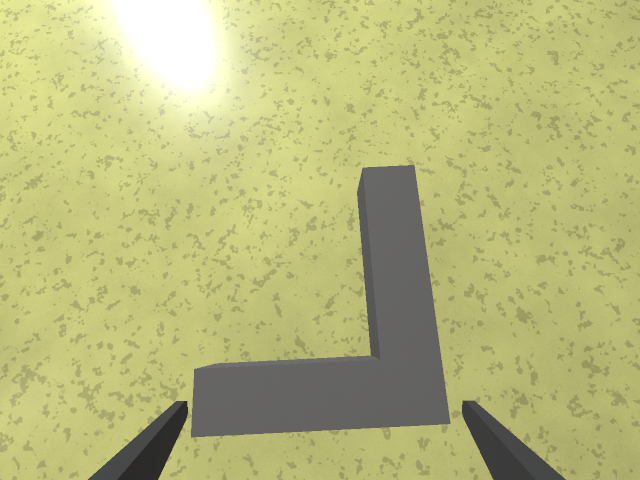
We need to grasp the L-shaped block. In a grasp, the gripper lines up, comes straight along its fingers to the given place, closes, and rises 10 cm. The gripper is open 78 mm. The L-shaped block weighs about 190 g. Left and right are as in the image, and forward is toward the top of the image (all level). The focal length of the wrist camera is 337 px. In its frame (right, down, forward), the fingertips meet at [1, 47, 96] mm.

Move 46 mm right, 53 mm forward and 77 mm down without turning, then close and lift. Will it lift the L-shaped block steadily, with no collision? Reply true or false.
true

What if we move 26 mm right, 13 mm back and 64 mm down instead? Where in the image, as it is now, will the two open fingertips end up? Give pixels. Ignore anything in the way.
[296, 410] and [467, 410]

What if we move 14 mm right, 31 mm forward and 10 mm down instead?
[249, 300] and [480, 299]

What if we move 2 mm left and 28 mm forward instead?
[192, 307] and [446, 306]

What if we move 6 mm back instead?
[185, 428] and [464, 428]

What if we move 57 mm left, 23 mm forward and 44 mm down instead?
[102, 327] and [283, 326]
